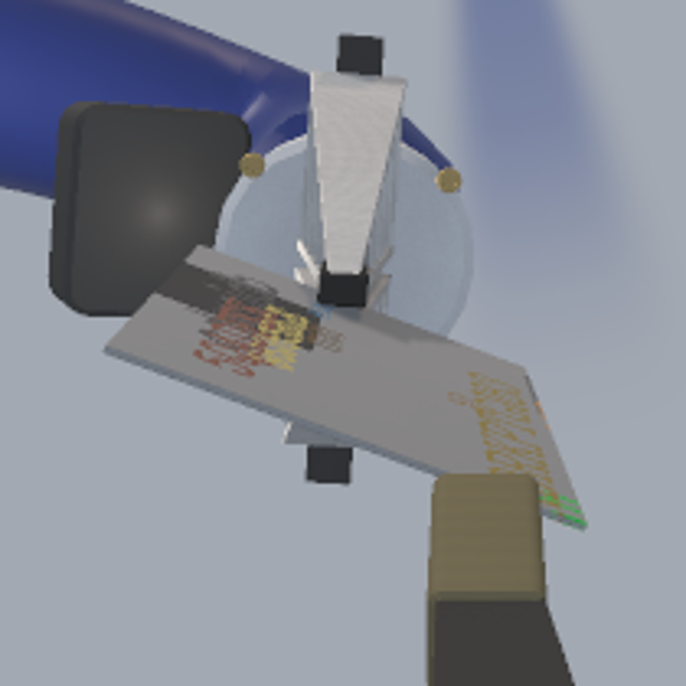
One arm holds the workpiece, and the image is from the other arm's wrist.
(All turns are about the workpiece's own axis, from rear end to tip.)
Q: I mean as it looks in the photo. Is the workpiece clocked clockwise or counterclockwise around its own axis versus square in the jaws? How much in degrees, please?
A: 17° clockwise
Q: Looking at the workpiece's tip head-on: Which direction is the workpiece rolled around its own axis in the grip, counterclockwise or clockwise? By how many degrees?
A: 17° clockwise
